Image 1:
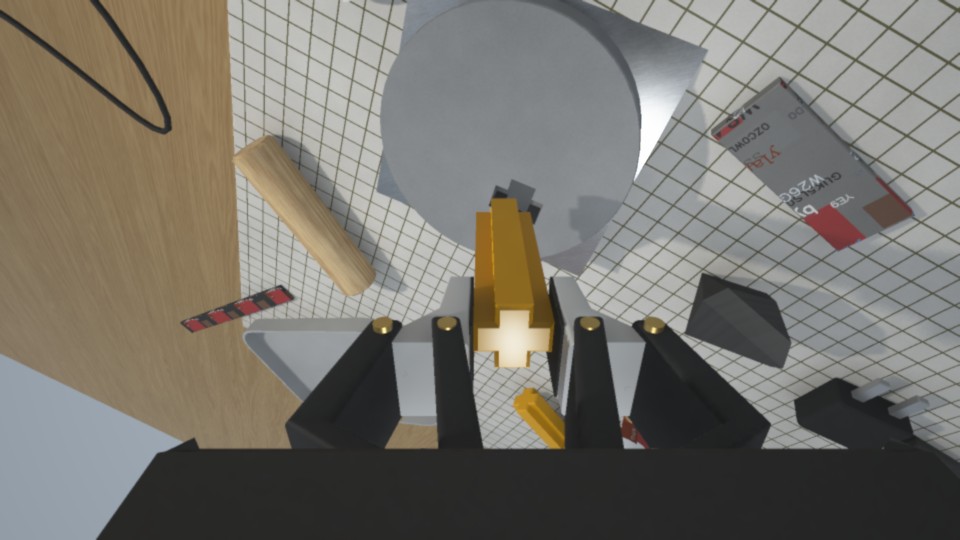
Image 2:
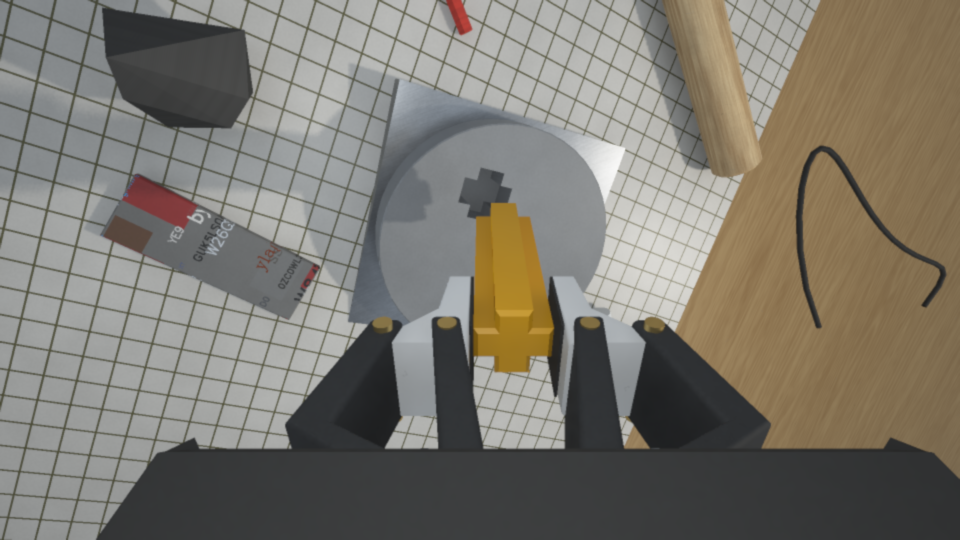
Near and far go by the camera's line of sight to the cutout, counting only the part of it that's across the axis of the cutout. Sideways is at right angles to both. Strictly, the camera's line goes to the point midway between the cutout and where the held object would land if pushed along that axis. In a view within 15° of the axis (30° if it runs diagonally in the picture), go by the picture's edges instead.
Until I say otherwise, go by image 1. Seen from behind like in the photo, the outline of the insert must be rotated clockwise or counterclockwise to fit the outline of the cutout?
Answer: clockwise
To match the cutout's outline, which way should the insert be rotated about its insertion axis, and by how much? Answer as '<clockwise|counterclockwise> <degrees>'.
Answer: clockwise 18
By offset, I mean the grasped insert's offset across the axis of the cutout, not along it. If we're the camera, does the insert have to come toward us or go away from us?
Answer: away from us
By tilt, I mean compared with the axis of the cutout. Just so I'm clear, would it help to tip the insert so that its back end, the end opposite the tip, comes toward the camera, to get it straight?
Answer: No
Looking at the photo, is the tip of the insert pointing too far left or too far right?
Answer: It's pointing too far left.
